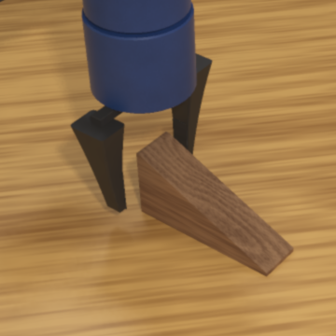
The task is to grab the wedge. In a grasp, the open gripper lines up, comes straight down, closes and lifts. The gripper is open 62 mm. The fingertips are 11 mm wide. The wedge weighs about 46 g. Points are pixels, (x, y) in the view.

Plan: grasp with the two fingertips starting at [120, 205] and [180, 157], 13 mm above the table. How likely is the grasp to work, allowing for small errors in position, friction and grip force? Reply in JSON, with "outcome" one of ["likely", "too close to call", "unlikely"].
{"outcome": "too close to call"}
